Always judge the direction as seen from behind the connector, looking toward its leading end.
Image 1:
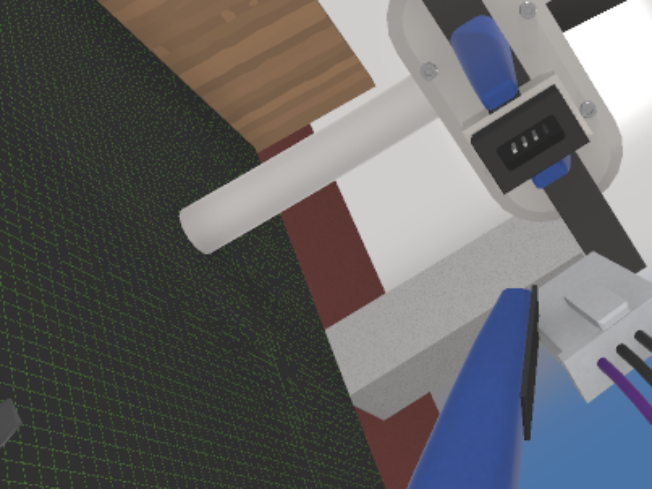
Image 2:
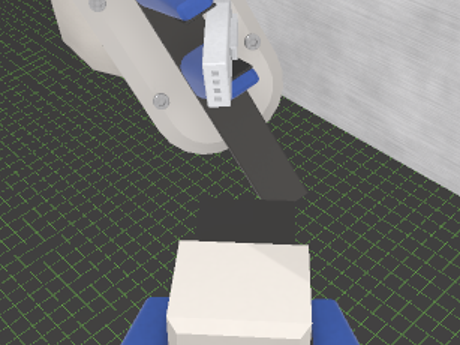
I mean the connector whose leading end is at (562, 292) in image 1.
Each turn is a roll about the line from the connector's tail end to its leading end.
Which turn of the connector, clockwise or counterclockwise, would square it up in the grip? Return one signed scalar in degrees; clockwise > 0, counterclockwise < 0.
+30
